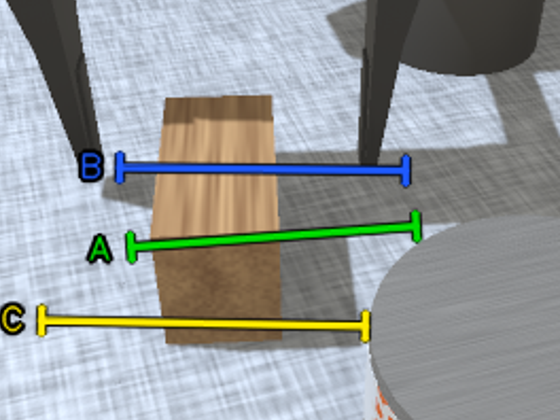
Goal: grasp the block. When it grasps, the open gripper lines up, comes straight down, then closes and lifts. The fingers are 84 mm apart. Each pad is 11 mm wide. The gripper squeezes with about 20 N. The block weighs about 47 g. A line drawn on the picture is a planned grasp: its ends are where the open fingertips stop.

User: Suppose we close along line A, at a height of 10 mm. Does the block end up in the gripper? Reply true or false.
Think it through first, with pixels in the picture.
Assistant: Open fingertips: [131, 247] and [416, 226]
Way in: clear.
The fingers overlap it by 28 mm from their tips.
Width at the pads: 31 mm
Once gripped, the pads press on it head-on.
Weight: about 47 g
Center of mass: [221, 214], 1 mm horizontally from the middle of where it's gripped
The pads can hold that.
Answer: true
